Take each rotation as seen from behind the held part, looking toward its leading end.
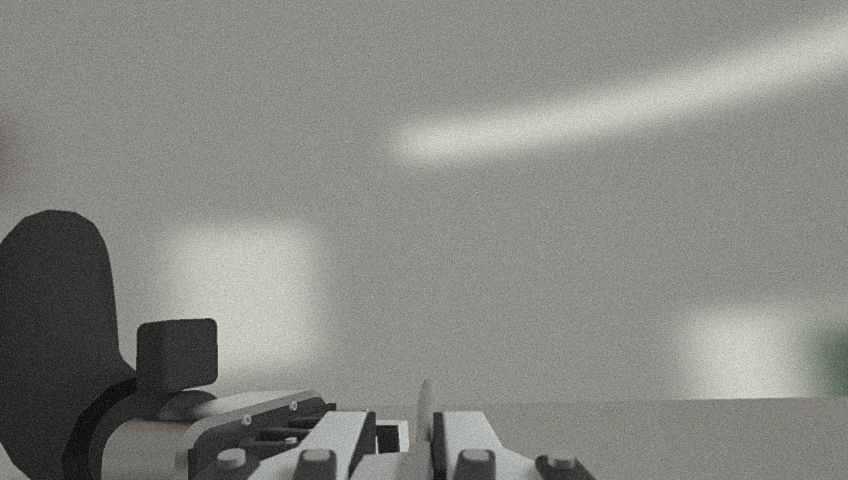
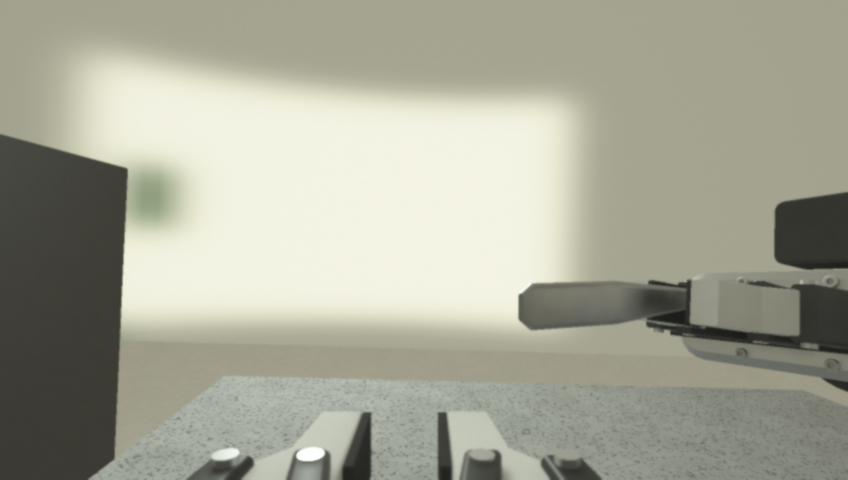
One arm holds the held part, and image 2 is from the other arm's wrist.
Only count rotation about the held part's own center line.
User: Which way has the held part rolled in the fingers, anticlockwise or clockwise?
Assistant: Anticlockwise

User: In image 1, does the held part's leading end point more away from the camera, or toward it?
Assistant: Away
